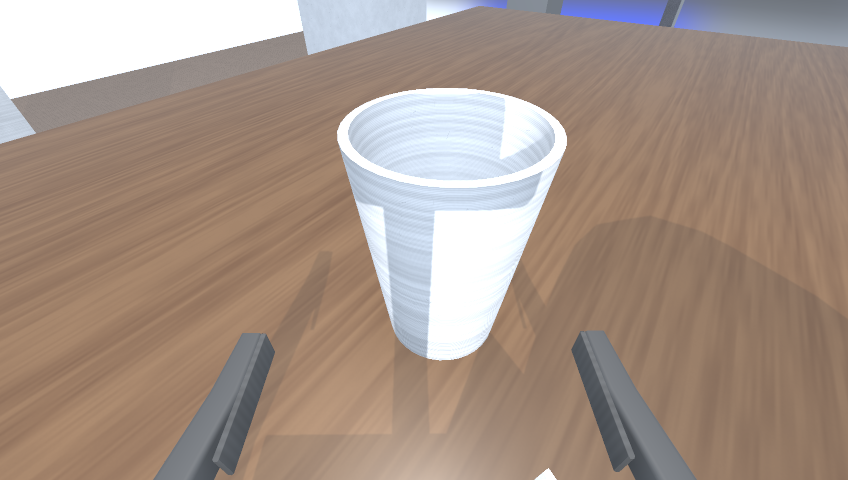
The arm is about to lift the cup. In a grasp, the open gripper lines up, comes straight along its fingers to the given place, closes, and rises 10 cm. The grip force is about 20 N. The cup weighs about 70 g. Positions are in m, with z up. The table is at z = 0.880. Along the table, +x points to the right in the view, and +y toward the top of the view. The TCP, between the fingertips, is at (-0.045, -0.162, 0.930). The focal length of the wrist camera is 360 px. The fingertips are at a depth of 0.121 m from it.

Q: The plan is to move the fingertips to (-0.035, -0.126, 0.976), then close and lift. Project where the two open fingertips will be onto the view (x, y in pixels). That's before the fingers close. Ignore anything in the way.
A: (297, 165) and (610, 163)

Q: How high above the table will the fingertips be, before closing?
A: 0.096 m

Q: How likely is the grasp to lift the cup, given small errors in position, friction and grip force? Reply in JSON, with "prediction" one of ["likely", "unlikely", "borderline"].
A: {"prediction": "borderline"}

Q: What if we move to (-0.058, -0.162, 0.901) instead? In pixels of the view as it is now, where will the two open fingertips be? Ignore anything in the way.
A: (257, 383) and (520, 381)

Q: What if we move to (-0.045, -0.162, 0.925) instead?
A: (275, 349) and (571, 347)

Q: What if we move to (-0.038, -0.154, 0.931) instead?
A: (296, 318) and (586, 316)
